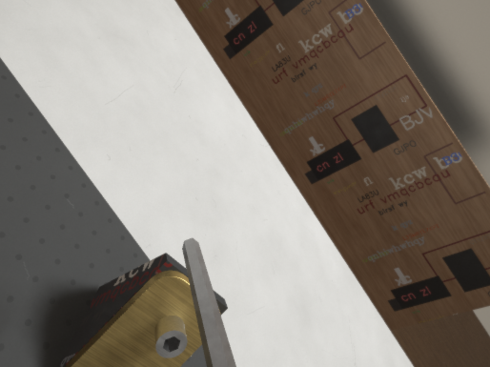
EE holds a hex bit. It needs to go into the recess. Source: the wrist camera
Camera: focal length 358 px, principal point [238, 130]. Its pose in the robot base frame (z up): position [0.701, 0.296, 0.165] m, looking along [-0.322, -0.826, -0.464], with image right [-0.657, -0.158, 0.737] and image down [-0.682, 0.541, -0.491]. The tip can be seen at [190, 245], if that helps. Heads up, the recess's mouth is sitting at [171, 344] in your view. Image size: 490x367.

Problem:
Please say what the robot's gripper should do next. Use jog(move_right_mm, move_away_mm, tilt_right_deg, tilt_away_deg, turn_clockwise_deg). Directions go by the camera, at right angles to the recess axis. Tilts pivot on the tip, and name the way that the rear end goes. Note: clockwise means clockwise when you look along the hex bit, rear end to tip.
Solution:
jog(-13.0, 38.8, 1, -1, 2)
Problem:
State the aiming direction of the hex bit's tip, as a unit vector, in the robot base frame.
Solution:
[0.00, -0.85, -0.53]
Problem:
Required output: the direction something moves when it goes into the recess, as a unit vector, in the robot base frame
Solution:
[0.00, -0.84, -0.55]
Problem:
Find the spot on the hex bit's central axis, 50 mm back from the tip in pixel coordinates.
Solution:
[218, 356]
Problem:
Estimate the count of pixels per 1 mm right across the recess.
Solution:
2.8
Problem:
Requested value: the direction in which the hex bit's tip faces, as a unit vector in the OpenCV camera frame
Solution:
[-0.26, -0.20, 0.95]
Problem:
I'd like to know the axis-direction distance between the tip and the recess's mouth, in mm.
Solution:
1 mm
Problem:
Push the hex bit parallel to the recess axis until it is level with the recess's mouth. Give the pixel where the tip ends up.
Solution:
[189, 243]
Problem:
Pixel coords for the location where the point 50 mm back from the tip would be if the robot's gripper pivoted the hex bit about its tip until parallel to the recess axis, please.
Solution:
[221, 353]
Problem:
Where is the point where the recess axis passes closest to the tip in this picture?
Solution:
[171, 346]
